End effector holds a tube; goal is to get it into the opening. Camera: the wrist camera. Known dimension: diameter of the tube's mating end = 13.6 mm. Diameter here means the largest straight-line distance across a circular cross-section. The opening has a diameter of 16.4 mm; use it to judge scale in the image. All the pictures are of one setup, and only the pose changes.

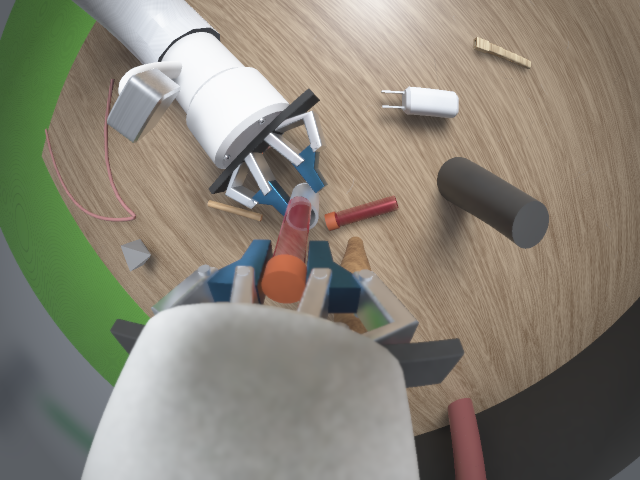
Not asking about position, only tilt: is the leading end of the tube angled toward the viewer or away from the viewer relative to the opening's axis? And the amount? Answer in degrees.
toward, 1 degree
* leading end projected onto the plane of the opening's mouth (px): (300, 202)

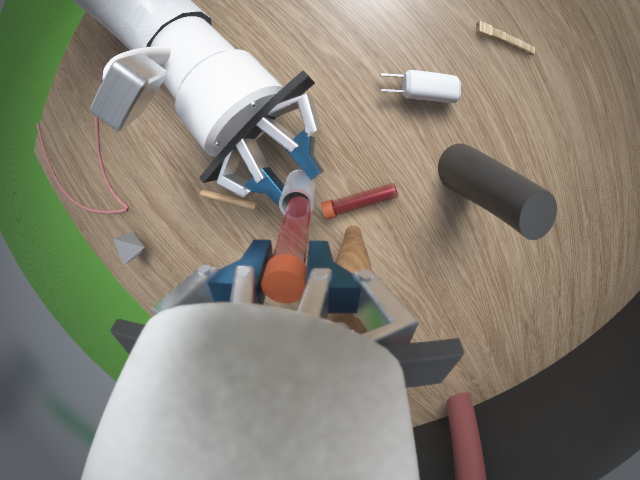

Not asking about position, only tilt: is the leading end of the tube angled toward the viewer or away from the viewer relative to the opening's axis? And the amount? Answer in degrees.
away, 2 degrees
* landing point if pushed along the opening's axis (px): (299, 206)
